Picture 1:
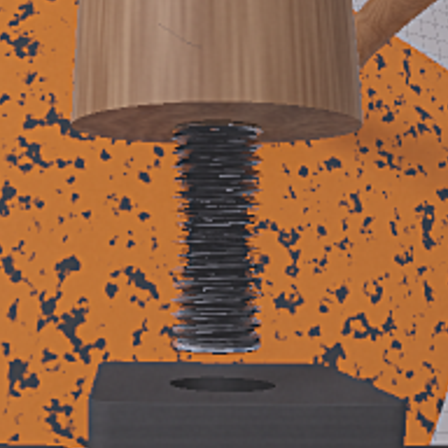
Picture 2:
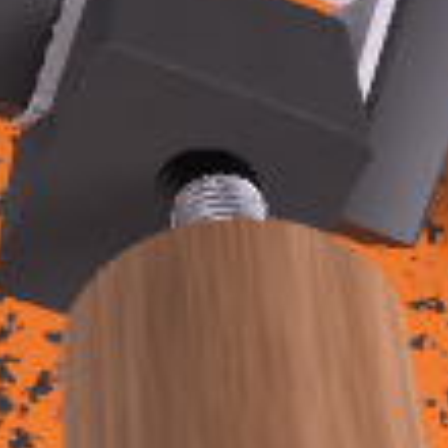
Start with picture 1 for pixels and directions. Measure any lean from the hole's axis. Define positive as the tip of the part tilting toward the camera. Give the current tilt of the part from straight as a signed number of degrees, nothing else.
-3

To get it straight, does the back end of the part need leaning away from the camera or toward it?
Away from the camera

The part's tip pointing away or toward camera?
away

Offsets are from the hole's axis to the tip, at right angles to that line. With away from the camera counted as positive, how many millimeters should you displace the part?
0.9 mm
